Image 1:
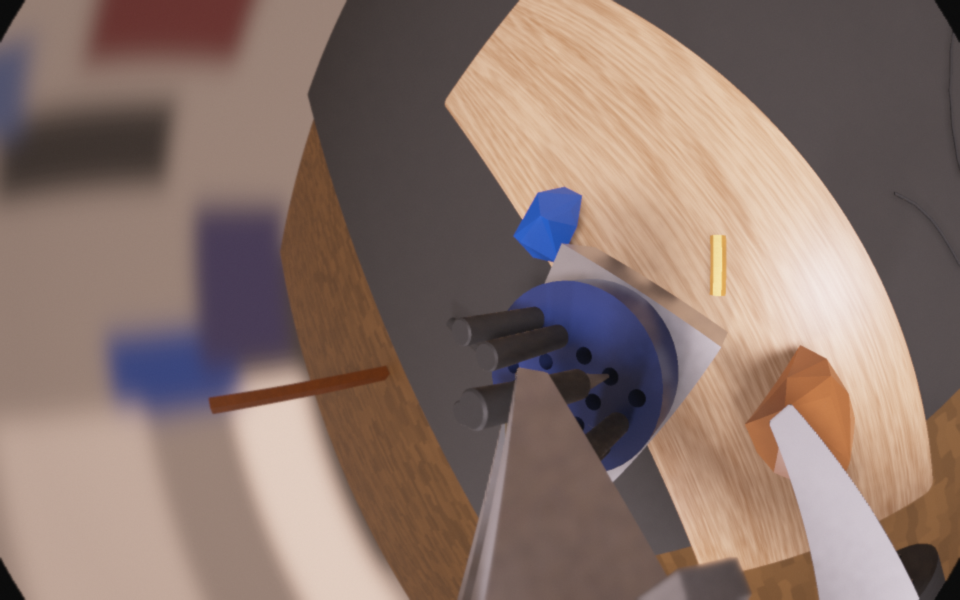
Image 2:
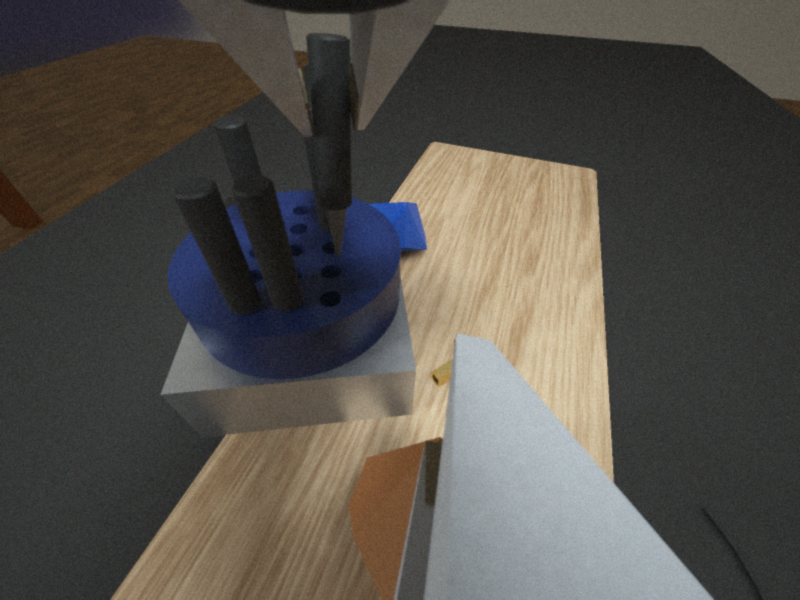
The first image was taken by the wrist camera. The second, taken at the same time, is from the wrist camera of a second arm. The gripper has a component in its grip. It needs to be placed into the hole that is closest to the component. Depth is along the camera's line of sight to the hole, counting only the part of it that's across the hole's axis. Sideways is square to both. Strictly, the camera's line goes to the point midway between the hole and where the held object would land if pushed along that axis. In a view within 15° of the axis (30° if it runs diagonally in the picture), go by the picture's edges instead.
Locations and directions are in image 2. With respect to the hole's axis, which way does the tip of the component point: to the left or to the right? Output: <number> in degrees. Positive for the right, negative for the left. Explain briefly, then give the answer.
Tip at (338, 256)
50 mm back along its center line: (333, 163)
If it were straight, that would be at (326, 169)
The difference has a component of 9.0 px to the right
At about 2.27 px/mm, that's 9.0 / 2.27 = 4.0 mm
Its tail end leans asin(4.0 / 50) = 5° that way, so its tip points to the left
=> -5

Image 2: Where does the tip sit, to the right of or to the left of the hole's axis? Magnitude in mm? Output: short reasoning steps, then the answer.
Tip at (338, 256), hole at (331, 271)
Gap along the axis ≈ 11.8 mm
Pushed straight in, it lands at (340, 272)
Its miss has a component of 9.4 px to the right
Scale that way ≈ 1.79 px/mm
Offset = 9.4 / 1.79 = 5.3 mm
=> 5.3 mm right

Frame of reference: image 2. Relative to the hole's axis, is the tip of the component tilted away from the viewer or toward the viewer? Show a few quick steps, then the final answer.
If it were straight, the component would be seen about 50° from end-on
It's seen about 57° from end-on
Its tail end leans 57 - 50 = 7° away from the viewer, so its tip points toward the viewer
=> toward
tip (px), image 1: (607, 376)
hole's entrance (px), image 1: (609, 376)
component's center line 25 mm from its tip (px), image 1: (583, 382)
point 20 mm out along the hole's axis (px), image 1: (594, 386)
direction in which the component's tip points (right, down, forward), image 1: [0.76, 0.04, 0.64]
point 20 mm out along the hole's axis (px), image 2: (326, 243)
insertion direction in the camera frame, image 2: [-0.03, 0.69, 0.73]
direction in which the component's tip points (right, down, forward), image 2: [-0.08, 0.77, 0.63]
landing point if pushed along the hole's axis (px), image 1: (615, 370)
